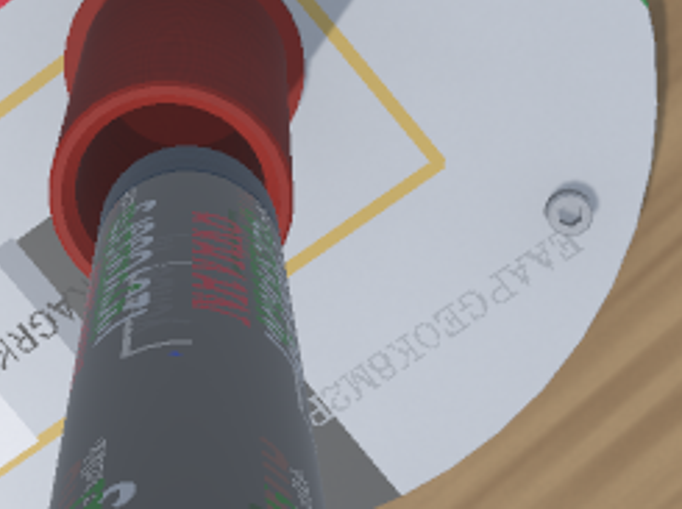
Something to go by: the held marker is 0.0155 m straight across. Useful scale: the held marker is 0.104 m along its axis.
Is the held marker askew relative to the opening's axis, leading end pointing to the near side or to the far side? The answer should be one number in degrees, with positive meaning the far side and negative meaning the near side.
8
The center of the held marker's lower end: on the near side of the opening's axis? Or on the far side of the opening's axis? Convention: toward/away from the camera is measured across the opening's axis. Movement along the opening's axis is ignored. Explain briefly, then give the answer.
Leading end at (188, 230), opening at (169, 198)
Gap along the axis ≈ 13.8 mm
Pushed straight in, it lands at (193, 172)
Its miss has a component of 28.4 px to the near side
Scale that way ≈ 9.99 px/mm
Offset = 28.4 / 9.99 = 2.8 mm
Final answer: Near side
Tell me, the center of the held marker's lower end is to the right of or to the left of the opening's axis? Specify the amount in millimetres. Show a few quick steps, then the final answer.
Leading end at (188, 230), opening at (169, 198)
Gap along the axis ≈ 13.8 mm
Pushed straight in, it lands at (193, 172)
Its miss has a component of 21.0 px right
Scale that way ≈ 10.72 px/mm
Offset = 21.0 / 10.72 = 2.0 mm
Final answer: 2.0 mm right
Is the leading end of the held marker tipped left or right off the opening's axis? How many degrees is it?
1 deg left
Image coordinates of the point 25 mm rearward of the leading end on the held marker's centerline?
(188, 317)
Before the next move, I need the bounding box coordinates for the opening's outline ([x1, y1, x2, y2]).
[74, 107, 267, 288]
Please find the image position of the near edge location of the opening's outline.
(177, 108)
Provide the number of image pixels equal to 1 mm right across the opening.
10.7
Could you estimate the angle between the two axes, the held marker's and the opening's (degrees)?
8
